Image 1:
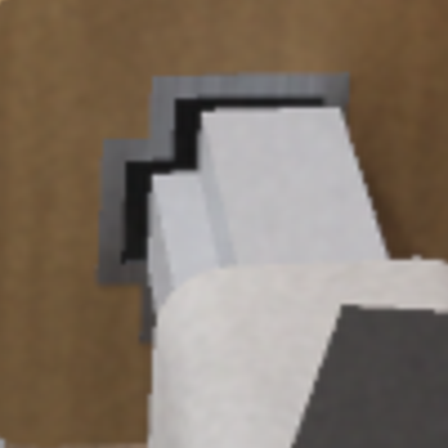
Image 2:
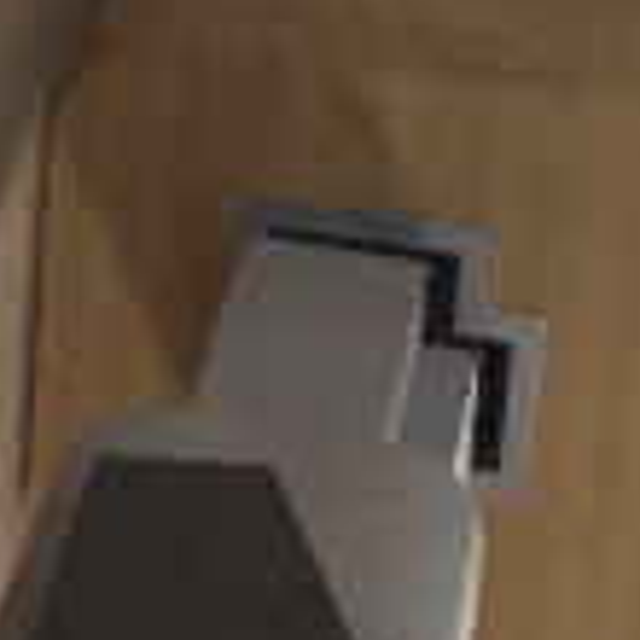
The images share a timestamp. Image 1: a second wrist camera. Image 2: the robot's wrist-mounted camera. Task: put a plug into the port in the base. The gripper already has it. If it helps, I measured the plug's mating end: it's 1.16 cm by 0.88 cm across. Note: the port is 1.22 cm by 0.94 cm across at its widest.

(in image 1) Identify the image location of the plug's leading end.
(263, 212)

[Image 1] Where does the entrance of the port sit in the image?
(243, 209)

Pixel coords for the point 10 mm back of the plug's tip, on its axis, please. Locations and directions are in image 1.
(294, 334)

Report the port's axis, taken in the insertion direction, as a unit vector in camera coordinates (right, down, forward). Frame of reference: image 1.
[-0.16, -0.29, 0.94]

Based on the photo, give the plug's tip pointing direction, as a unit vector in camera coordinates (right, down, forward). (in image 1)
[-0.19, -0.31, 0.93]

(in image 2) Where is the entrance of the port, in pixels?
(351, 385)

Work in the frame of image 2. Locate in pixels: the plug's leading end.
(327, 386)

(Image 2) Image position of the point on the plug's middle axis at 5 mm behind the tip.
(306, 455)

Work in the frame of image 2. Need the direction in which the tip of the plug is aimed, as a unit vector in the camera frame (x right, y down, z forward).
[0.19, -0.24, 0.95]

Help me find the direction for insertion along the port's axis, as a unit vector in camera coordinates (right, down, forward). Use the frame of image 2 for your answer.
[0.16, -0.27, 0.95]

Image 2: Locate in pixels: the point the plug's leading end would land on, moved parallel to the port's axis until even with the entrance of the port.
(328, 381)

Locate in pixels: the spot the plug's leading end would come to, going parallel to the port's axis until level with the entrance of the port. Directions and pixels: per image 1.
(262, 208)

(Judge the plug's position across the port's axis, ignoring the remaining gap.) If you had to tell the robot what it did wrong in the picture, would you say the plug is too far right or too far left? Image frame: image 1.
I'd say it's too far right.

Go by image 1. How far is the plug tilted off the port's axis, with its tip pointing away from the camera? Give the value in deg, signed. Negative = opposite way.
-2

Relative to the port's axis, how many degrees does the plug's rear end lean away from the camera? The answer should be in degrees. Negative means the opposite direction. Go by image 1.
2

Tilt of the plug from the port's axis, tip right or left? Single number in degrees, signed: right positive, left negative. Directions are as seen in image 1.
-1

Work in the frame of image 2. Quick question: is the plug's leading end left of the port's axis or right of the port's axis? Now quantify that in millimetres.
left, 1 mm
